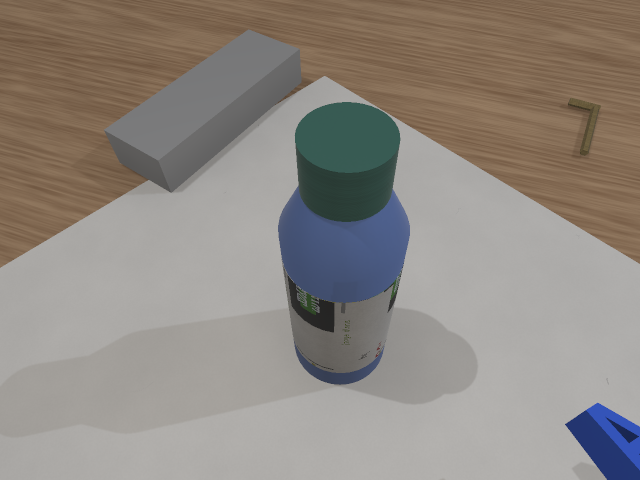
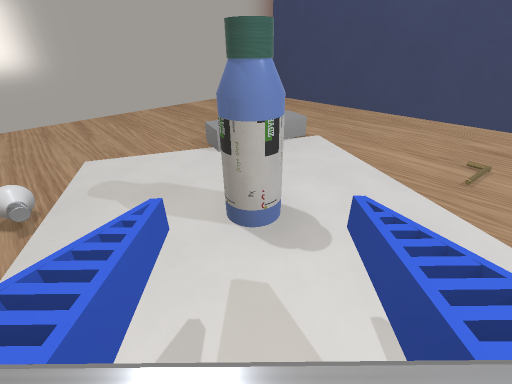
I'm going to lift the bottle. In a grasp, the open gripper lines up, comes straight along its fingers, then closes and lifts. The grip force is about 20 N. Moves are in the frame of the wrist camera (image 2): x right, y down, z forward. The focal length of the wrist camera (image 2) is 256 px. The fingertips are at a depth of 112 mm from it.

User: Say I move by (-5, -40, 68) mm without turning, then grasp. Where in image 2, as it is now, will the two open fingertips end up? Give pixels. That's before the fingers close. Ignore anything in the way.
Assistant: (193, 148) and (307, 147)

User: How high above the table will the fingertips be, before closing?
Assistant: 54 mm

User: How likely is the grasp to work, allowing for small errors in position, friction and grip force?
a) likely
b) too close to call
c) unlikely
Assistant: a

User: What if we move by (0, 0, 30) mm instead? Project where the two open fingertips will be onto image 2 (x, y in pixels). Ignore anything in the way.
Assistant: (185, 209) and (329, 207)

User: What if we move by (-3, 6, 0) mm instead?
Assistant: (160, 227) and (343, 225)

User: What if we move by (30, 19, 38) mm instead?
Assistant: (239, 241) and (376, 240)

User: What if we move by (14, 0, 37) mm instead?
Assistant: (213, 208) and (350, 206)
